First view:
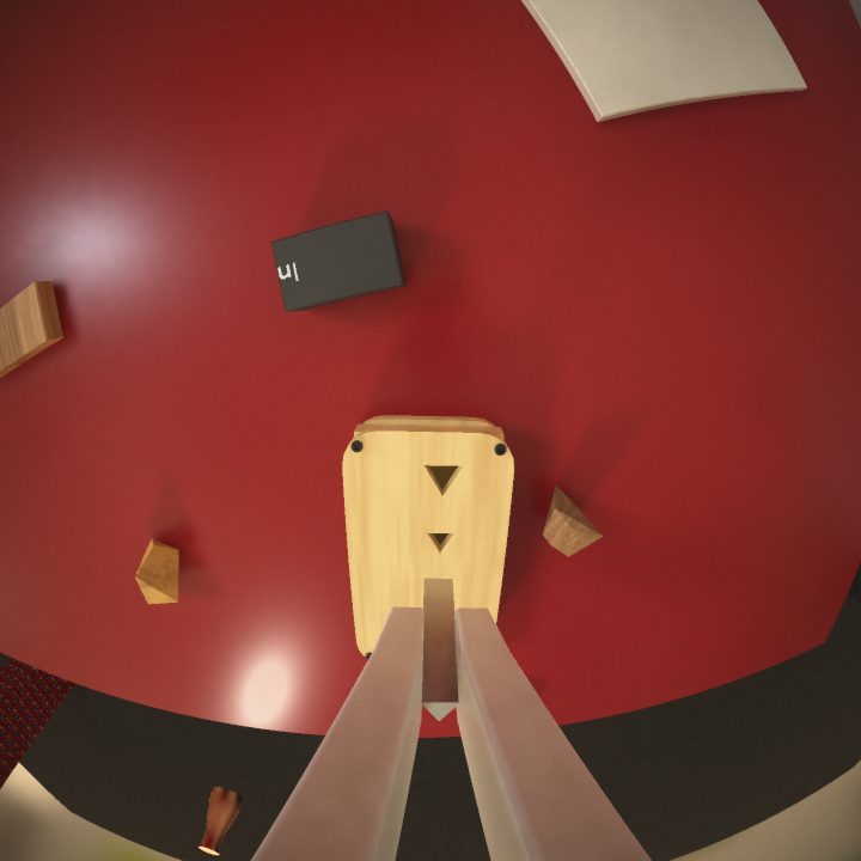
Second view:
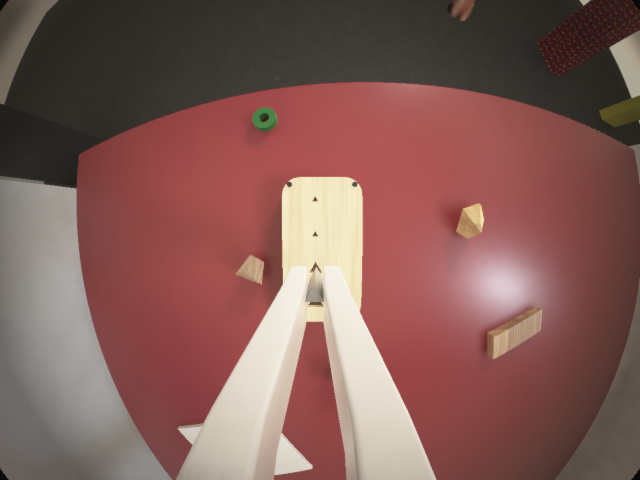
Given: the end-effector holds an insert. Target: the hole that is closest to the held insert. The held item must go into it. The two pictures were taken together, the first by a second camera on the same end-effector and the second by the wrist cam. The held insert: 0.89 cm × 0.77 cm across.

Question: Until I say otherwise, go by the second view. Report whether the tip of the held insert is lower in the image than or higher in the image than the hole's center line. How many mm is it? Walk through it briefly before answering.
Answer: Tip at [316, 274], hole at [315, 269]
Gap along the axis ≈ 25.8 mm
Pushed straight in, it lands at [317, 267]
Its miss has a component of 1.4 px up in the image
Scale that way ≈ 1.33 px/mm
Offset = 1.4 / 1.33 = 1.1 mm
Answer: higher, 1.1 mm

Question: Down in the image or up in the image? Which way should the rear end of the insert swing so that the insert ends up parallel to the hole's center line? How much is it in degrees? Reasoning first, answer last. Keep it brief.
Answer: Tip at [316, 274]
30 mm back along its center line: [315, 286]
If it were straight, that would be at [315, 286]
The difference has a component of 0.0 px down in the image
At about 1.87 px/mm, that's 0.0 / 1.87 = 0.0 mm
Its rear end leans asin(0.0 / 30) = 0° that way
Answer: 0 degrees

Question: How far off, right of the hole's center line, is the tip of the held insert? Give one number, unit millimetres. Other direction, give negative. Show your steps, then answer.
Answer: Tip at [316, 274], hole at [315, 269]
Gap along the axis ≈ 25.8 mm
Pushed straight in, it lands at [317, 267]
Its miss has a component of 1.7 px right
Scale that way ≈ 1.35 px/mm
Offset = 1.7 / 1.35 = 1.3 mm
Answer: 1.3

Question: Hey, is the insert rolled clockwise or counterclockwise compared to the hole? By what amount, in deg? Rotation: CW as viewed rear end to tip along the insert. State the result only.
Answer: 0 degrees
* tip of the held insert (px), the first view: [438, 584]
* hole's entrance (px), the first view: [441, 540]
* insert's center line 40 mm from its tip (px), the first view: [439, 680]
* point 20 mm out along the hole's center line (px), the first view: [441, 571]
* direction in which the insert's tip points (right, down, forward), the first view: [0.01, -0.29, 0.96]
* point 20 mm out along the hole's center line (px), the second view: [314, 274]
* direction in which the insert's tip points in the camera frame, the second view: [0.00, -0.06, 1.00]
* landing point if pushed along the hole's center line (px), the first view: [437, 542]
